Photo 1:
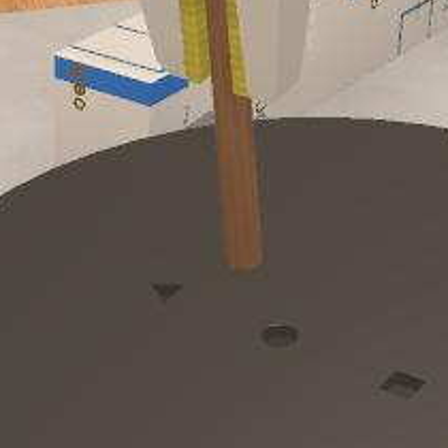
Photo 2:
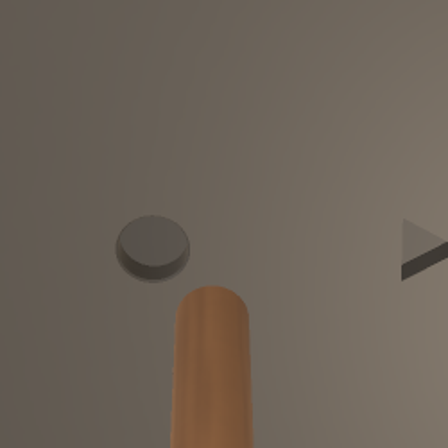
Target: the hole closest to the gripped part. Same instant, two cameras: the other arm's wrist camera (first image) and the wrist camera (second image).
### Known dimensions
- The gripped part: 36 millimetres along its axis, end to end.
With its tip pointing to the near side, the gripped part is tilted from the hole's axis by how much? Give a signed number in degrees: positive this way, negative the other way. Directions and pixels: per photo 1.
-1

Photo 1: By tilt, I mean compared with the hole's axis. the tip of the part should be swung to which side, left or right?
left

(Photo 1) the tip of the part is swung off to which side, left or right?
right

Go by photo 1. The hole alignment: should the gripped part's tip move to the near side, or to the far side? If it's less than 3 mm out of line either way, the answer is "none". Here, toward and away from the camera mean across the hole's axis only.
none

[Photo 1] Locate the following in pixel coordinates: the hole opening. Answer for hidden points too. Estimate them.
(279, 335)

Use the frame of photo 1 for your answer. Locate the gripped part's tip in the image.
(244, 259)

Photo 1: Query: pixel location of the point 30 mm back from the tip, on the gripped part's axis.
(227, 34)

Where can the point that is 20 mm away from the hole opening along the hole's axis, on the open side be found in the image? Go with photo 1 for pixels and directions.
(275, 194)

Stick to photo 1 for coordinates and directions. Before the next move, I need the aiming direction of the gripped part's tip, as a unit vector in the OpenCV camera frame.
[0.12, 0.81, 0.57]

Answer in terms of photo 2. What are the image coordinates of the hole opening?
(152, 249)

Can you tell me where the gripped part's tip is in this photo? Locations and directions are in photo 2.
(212, 319)

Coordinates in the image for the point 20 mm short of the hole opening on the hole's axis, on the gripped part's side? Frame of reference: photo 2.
(137, 439)

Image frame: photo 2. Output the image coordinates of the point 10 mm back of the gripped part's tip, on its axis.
(212, 416)

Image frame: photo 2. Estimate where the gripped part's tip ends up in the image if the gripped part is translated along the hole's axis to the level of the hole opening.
(213, 230)

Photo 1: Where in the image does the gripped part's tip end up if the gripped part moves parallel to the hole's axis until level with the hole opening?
(246, 330)
